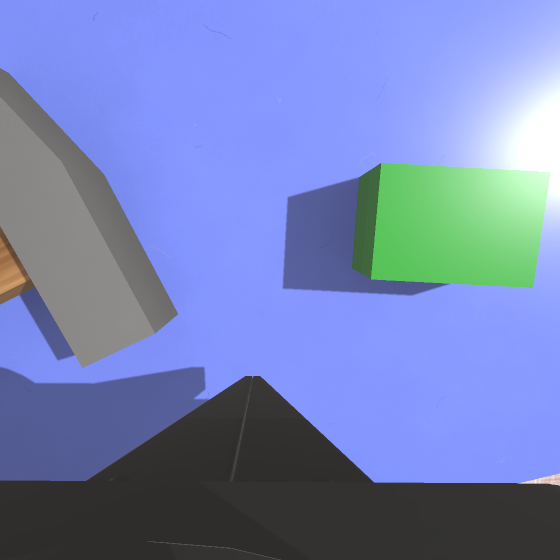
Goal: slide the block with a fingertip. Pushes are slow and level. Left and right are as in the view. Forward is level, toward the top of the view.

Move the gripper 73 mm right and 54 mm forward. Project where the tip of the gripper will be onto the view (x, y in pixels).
[466, 238]

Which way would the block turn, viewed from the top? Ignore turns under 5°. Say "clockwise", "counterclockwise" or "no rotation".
no rotation

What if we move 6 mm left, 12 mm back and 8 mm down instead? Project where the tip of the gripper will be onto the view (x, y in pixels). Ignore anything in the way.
[238, 409]
